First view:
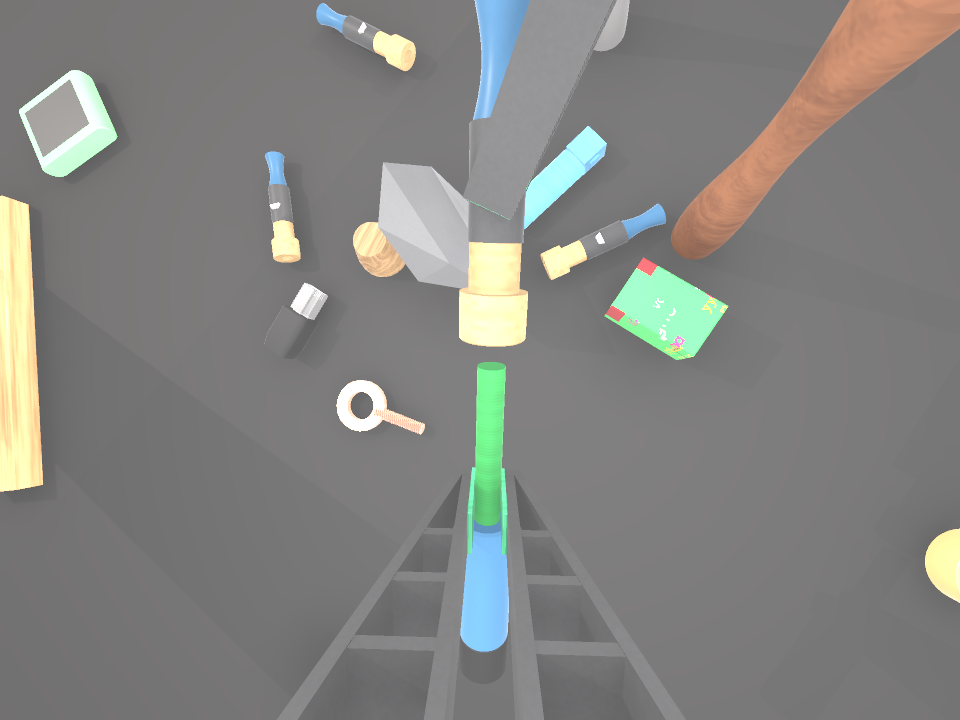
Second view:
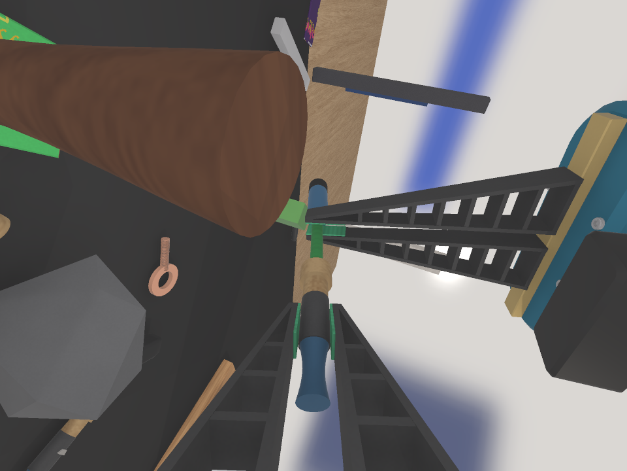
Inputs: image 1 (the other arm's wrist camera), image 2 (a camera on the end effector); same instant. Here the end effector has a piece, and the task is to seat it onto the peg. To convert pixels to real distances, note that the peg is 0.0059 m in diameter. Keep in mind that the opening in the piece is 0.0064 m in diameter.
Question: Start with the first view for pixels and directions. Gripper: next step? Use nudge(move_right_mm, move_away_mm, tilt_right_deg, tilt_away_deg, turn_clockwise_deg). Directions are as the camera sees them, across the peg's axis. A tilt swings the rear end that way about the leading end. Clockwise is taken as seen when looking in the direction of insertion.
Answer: nudge(0.1, 0.0, 0, 0, 0)
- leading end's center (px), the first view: [492, 338]
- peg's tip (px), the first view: [491, 366]
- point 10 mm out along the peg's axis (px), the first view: [492, 318]
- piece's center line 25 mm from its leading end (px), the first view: [496, 208]
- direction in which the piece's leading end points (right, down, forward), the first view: [-0.03, 0.95, 0.30]
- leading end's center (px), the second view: [316, 269]
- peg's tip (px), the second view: [316, 260]
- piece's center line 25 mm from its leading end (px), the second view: [315, 312]
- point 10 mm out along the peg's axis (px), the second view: [316, 275]
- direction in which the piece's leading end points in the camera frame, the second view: [0.02, -0.55, 0.83]
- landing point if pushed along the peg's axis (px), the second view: [316, 260]
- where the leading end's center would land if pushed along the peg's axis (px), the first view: [491, 365]
